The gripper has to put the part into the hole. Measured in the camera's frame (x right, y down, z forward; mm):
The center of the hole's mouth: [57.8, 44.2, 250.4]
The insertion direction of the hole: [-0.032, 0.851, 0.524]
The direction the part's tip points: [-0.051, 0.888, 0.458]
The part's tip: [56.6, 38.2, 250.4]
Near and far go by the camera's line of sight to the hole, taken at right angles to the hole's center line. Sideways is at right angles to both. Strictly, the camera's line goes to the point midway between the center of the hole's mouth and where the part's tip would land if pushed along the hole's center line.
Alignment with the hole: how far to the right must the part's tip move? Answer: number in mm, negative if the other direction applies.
2
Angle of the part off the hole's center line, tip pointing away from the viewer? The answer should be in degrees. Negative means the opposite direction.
-4.5
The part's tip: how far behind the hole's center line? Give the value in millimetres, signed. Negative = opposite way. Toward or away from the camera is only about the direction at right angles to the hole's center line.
3
